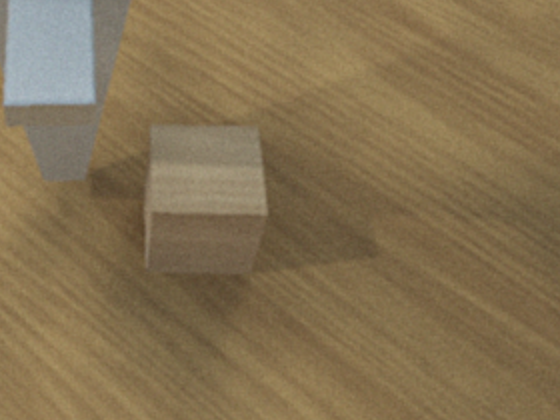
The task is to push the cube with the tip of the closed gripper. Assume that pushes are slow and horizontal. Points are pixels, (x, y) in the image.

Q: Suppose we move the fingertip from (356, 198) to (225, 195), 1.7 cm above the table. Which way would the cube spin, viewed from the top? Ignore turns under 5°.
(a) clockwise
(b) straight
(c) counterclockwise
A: b
